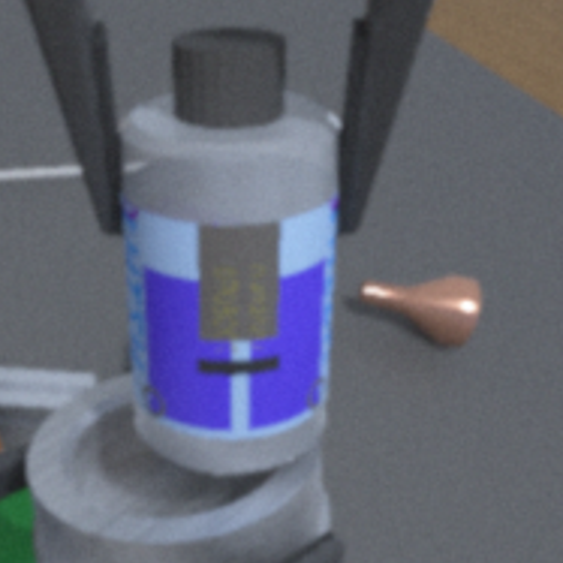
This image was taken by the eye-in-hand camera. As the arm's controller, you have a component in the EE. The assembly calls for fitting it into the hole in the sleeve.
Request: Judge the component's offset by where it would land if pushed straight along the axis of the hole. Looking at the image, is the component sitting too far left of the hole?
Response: No

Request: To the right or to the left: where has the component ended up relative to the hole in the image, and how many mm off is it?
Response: To the right, 11 mm

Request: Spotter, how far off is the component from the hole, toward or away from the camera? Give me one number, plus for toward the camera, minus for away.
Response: -3 mm

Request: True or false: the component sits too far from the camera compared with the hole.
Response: True

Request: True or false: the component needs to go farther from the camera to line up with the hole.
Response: False

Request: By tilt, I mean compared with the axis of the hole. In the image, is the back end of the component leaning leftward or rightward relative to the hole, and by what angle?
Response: Rightward, 3°

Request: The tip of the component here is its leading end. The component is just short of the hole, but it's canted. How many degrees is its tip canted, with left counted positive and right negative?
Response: +3°
